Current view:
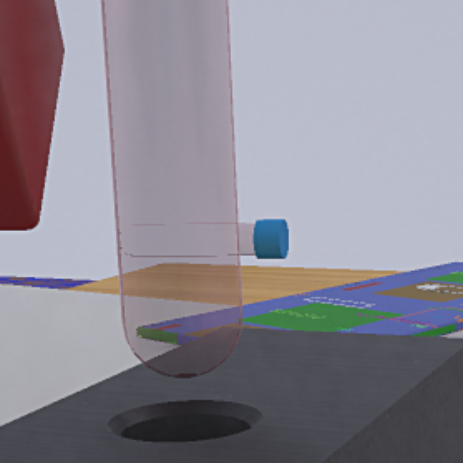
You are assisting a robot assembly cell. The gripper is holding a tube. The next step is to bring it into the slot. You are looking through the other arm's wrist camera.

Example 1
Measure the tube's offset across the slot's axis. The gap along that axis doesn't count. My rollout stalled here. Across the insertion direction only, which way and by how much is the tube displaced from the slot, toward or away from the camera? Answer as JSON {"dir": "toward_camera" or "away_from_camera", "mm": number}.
{"dir": "away_from_camera", "mm": 4.8}
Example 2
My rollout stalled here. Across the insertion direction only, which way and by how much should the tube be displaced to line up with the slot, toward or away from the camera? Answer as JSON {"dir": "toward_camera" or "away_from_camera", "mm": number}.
{"dir": "toward_camera", "mm": 4.8}
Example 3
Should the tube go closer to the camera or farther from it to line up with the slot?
Closer
